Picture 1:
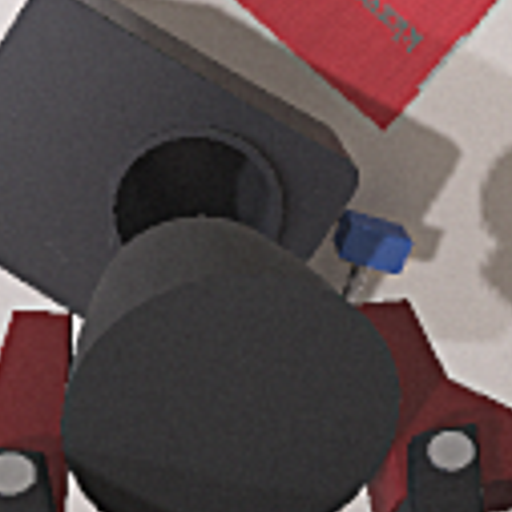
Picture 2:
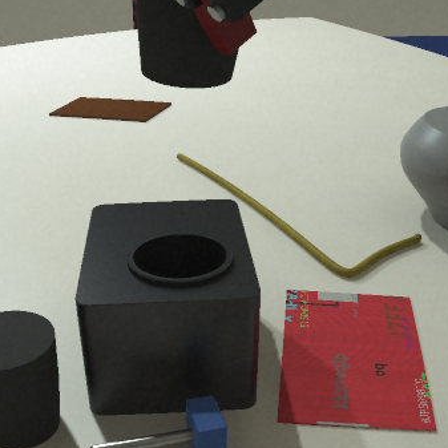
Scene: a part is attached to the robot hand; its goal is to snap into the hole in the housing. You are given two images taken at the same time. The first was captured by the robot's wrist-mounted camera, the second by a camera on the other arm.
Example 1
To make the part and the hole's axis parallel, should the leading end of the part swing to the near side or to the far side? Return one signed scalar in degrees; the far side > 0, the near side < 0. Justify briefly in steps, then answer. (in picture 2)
If it were straight, the part would be seen about 77° from end-on
It's seen about 70° from end-on
Its back end leans 77 - 70 = 7° to the near side, so its leading end points to the far side
Final answer: -7

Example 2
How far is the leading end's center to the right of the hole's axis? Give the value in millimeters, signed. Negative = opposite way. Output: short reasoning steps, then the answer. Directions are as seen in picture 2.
Leading end at (186, 72), hole at (180, 254)
Gap along the axis ≈ 61.9 mm
Pushed straight in, it lands at (191, 257)
Its miss has a component of 11.3 px right
Scale that way ≈ 3.02 px/mm
Offset = 11.3 / 3.02 = 3.7 mm
Final answer: 3.7

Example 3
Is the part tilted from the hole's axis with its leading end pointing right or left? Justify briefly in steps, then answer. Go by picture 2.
Leading end at (186, 72)
10 mm back along its center line: (189, 40)
If it were straight, that would be at (185, 39)
The difference has a component of 3.2 px right
At about 3.48 px/mm, that's 3.2 / 3.48 = 0.9 mm
Its back end leans asin(0.9 / 10) = 5° that way, so its leading end points left
Final answer: left

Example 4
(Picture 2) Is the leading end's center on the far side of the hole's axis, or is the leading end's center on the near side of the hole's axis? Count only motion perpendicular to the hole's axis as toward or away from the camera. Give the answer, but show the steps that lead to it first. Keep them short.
Picture 2: leading end at (186, 72), hole at (180, 254)
Picture 1: leading end at (196, 309), hole at (193, 212)
Let g be the gap along the axis, d the offset away from picture 2's camera, and s the offset to the right in picture 2
s ≈ 3.7 mm
In picture 2 it looks 53.8 mm out along the axis: 0.88 g + 0.47 d = 53.8
In picture 1 it looks 3.2 mm across the axis (right is positive): -0.92 d + 0.38 s = 3.2
Solving: g = 62.2 mm, d = -2.0 mm
Final answer: near side
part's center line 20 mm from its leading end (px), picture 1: (215, 367)
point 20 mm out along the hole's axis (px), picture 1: (187, 239)
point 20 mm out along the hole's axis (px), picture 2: (178, 199)
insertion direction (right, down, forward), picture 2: [0.03, 0.85, 0.53]
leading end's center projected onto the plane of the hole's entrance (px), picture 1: (212, 202)

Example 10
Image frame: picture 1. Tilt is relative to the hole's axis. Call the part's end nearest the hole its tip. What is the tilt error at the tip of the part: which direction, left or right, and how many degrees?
Left, 9°
